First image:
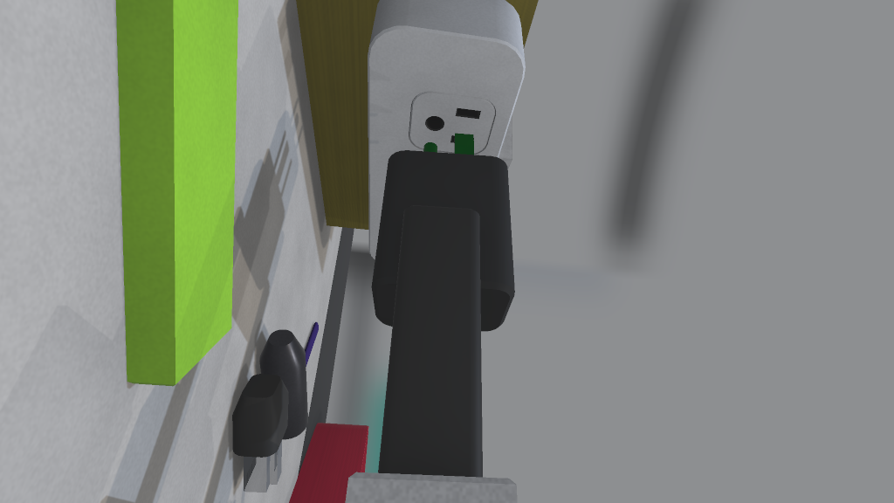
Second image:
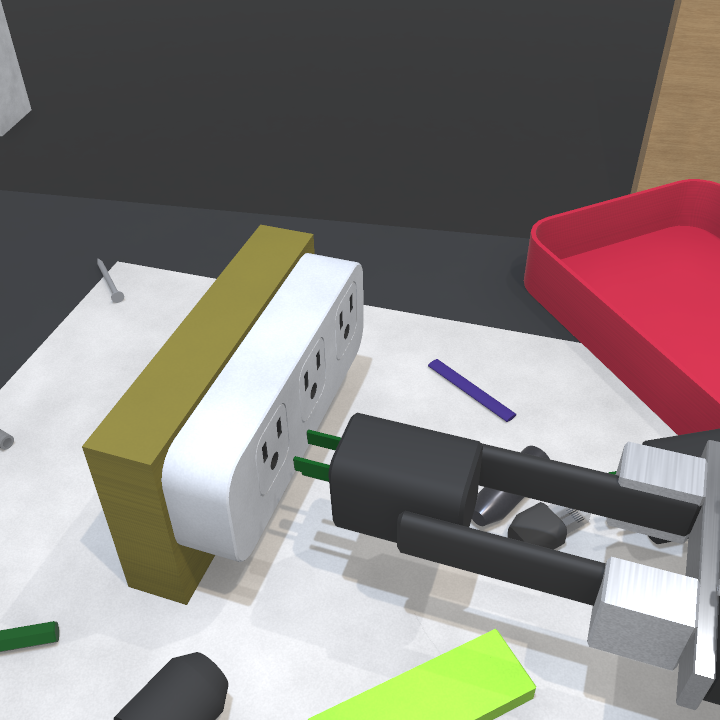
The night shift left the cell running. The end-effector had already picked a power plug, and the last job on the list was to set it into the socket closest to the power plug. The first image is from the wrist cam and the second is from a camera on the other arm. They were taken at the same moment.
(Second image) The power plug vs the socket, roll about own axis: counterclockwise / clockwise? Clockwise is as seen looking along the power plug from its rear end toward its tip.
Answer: Counterclockwise
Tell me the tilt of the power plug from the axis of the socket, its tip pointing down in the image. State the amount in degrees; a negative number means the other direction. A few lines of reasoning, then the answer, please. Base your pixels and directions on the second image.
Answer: Tip at (301, 458)
50 mm back along its center line: (436, 492)
If it were straight, that would be at (436, 492)
The difference has a component of 0.0 px up in the image
At about 2.93 px/mm, that's 0.0 / 2.93 = 0.0 mm
Its rear end leans asin(0.0 / 50) = 0° that way
So: 0
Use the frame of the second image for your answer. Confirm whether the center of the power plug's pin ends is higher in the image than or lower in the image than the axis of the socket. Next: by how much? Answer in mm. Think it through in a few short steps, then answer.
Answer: Tip at (301, 458), socket at (273, 449)
Gap along the axis ≈ 11.1 mm
Pushed straight in, it lands at (273, 451)
Its miss has a component of 1.5 px down in the image
Scale that way ≈ 2.79 px/mm
Offset = 1.5 / 2.79 = 0.5 mm
So: 0.5 mm lower
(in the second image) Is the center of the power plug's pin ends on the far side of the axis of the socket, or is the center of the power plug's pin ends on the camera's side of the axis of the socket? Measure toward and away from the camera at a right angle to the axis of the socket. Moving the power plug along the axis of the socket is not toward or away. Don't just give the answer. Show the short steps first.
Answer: The second image: tip at (301, 458), socket at (273, 449)
The first image: tip at (447, 147), socket at (451, 125)
Let g be the gap along the axis, d the offset away from the second image's camera, and s the offset downward in the second image
s ≈ 0.5 mm
In the second image it looks 10.7 mm out along the axis: 0.95 g + 0.32 d = 10.7
In the first image it looks -0.9 mm across the axis (right is positive): -0.84 d - 0.54 s = -0.9
Solving: g = 11.0 mm, d = 0.8 mm
So: Far side
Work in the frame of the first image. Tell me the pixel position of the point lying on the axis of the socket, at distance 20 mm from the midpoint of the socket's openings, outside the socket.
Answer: (449, 166)
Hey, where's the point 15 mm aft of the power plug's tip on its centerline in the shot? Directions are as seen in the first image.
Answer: (446, 180)
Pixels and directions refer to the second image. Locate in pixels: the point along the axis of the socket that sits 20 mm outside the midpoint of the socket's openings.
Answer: (325, 462)
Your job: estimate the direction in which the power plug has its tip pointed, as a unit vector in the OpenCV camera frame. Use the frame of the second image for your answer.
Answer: [-0.95, -0.21, 0.25]
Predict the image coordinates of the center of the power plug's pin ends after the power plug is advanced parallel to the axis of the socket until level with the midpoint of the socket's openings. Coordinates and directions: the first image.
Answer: (448, 125)
